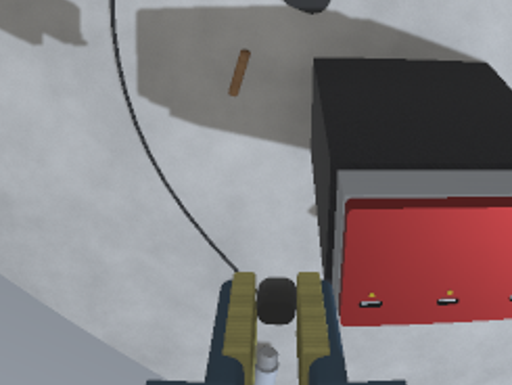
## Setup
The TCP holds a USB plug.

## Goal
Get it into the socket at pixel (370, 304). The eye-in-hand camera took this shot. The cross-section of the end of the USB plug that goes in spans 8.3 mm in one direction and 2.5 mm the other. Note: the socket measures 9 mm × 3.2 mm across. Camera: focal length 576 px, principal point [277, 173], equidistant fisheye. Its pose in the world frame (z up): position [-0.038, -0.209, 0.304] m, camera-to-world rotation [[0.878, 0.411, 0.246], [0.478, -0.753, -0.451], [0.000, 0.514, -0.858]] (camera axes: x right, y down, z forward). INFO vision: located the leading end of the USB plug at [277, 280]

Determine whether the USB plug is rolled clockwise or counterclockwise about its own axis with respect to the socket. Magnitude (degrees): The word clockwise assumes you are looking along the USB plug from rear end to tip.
Can't tell exactly from this view: somewhere between 9° clockwise and 19° counterclockwise. A closer look or another angle would help.
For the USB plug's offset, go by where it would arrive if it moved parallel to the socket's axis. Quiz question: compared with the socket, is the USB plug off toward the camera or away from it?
Toward it
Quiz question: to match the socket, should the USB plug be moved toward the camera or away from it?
Away from it
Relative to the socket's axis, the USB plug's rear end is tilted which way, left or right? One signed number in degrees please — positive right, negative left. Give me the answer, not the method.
+1
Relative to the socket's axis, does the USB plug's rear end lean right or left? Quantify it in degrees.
1° right
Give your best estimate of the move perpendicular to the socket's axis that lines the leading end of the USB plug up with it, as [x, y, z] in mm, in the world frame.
[38.5, 0.3, 2.0]
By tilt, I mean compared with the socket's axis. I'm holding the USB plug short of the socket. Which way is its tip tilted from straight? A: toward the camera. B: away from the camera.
B
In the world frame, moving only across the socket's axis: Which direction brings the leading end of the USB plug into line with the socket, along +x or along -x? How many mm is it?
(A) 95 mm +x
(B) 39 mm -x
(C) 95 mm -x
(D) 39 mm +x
D
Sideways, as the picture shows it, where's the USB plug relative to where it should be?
Too far left
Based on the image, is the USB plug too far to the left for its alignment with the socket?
Yes
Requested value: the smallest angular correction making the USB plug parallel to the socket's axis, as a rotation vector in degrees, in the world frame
[12, 8, 0]
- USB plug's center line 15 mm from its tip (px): [276, 298]
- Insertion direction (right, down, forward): [0.00, -0.42, 0.91]
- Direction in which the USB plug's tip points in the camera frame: [0.02, -0.18, 0.98]
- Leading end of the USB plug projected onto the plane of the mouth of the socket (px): [277, 263]
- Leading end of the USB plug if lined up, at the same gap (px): [374, 322]
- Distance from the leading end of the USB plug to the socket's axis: 39 mm
